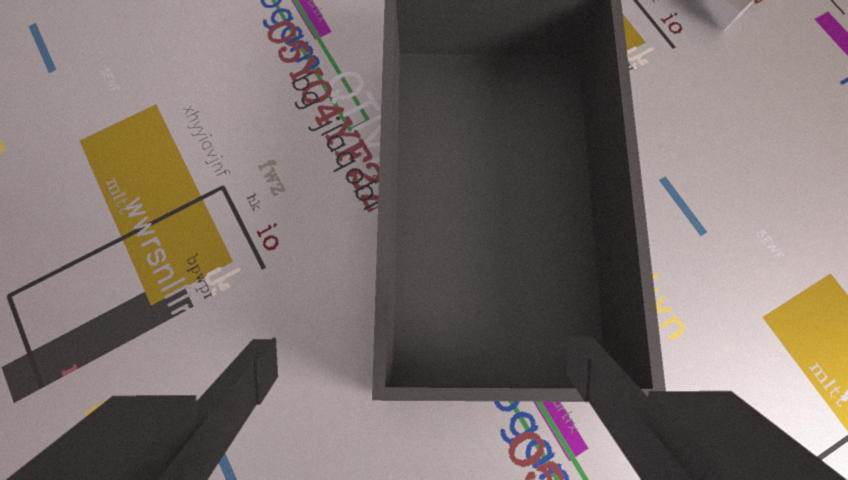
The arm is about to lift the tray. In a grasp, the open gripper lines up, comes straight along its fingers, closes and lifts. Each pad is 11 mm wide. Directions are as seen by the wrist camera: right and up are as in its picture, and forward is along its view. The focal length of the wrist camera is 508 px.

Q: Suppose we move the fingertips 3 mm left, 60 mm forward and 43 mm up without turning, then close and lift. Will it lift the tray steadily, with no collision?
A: Yes
